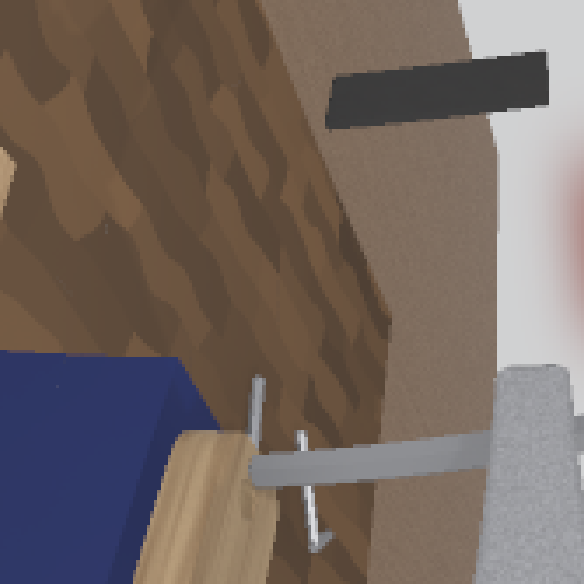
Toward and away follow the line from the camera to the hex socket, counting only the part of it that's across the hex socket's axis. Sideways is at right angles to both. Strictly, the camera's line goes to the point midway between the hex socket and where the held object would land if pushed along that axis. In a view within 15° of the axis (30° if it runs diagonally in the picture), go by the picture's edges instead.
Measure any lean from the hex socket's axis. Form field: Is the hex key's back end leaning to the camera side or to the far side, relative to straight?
The back end leans 8° to the camera side.

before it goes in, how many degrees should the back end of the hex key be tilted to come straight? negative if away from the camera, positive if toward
-8°

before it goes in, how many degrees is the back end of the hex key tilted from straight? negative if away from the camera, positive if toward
+8°

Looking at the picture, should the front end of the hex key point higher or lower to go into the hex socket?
higher

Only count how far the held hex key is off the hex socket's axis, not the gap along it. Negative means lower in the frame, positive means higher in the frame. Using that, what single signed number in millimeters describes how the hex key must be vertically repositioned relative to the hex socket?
-4.0 mm

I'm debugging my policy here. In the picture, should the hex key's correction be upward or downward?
Downward

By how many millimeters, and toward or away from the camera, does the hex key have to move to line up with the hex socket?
2.3 mm toward the camera.

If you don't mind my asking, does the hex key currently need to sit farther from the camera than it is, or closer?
closer

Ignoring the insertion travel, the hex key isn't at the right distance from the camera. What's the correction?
Bring it closer to the camera.
